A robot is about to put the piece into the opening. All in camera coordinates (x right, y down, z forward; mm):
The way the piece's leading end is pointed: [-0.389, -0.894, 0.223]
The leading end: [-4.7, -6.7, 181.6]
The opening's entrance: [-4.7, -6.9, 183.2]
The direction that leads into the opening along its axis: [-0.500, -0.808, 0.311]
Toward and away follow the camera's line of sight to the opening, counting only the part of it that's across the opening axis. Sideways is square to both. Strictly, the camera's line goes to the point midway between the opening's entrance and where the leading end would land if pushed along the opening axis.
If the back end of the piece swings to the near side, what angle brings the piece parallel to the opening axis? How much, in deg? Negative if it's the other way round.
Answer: 5
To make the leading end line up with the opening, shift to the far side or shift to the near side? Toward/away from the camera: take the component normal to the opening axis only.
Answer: far side
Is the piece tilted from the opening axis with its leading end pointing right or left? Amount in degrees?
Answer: right, 8°
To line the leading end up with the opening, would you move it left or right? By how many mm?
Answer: right, 0.1 mm
